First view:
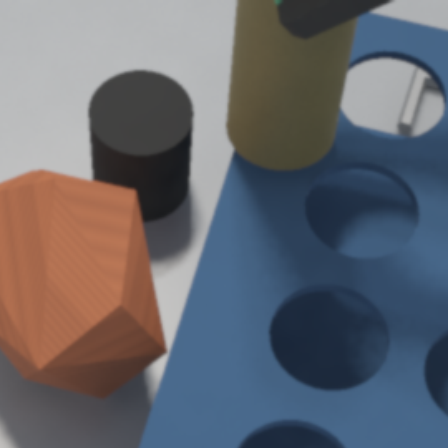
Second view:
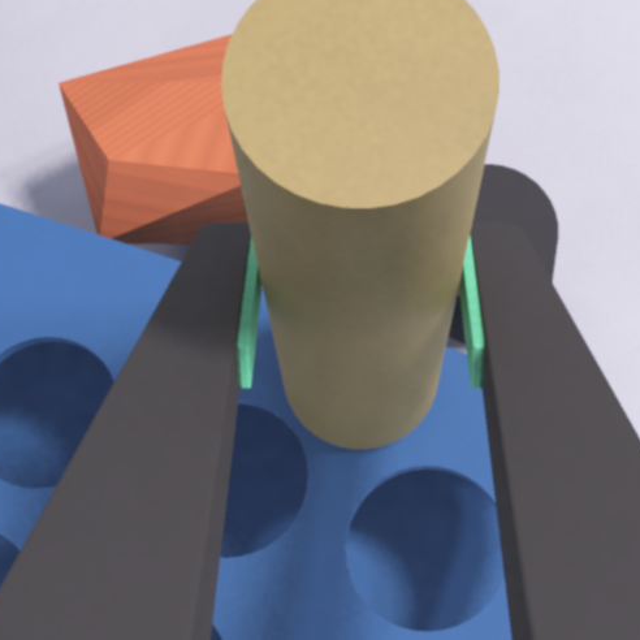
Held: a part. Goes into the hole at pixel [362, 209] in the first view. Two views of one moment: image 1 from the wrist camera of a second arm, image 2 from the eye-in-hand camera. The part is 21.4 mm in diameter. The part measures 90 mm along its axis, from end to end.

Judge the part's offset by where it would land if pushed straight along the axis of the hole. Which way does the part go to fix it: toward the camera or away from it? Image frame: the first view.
Toward the camera, 13 mm.

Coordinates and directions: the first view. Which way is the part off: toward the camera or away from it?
Away from the camera, 13 mm.

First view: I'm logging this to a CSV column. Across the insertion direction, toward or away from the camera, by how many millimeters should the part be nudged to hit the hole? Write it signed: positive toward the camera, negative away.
13

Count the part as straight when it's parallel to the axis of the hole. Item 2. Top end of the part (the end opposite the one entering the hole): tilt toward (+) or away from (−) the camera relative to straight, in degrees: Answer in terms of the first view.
-5°

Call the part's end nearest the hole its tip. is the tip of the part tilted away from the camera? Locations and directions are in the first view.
no

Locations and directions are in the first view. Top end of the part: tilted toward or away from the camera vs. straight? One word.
away

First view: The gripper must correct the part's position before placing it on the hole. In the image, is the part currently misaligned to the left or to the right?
To the left
